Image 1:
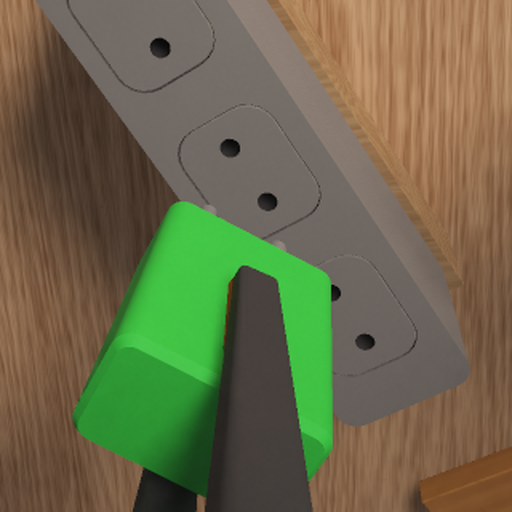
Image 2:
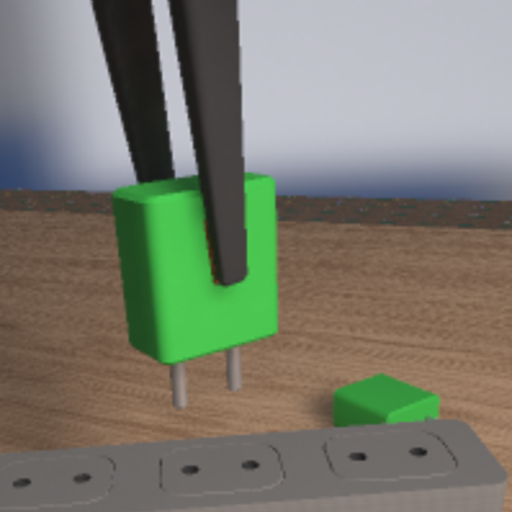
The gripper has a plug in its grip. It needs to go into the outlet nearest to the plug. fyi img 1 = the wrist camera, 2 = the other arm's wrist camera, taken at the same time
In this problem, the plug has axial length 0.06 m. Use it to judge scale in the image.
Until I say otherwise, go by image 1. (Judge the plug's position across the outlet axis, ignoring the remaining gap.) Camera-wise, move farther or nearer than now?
Nearer

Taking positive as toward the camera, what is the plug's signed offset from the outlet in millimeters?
-2 mm

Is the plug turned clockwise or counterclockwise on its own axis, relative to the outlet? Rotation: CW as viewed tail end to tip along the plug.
Counterclockwise

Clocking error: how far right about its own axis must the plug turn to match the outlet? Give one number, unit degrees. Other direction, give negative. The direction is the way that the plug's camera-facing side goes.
+29.5

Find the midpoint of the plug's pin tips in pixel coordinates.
x=242, y=229

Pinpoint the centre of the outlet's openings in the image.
x=249, y=175

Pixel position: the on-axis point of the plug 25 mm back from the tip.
x=228, y=295

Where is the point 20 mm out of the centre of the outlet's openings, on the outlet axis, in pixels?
x=240, y=213

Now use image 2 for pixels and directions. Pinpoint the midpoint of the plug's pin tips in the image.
x=208, y=397

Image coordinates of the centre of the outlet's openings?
x=220, y=467

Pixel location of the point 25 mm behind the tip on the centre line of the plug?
x=202, y=315

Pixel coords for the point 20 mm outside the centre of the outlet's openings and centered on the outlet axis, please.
x=216, y=409

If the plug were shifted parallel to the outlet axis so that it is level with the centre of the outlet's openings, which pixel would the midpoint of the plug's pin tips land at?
x=213, y=467

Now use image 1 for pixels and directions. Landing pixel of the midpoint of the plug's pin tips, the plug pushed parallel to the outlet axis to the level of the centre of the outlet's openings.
x=253, y=181
